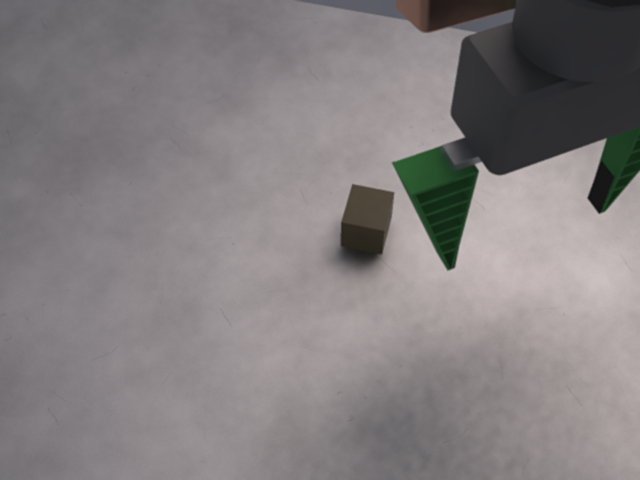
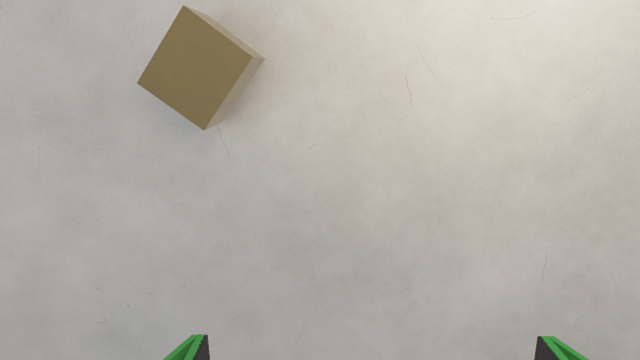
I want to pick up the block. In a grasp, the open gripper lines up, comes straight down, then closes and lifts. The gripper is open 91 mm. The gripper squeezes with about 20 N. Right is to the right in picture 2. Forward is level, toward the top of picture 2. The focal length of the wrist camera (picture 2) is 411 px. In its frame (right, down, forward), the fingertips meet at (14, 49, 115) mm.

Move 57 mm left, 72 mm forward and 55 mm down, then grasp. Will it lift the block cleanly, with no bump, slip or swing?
Yes
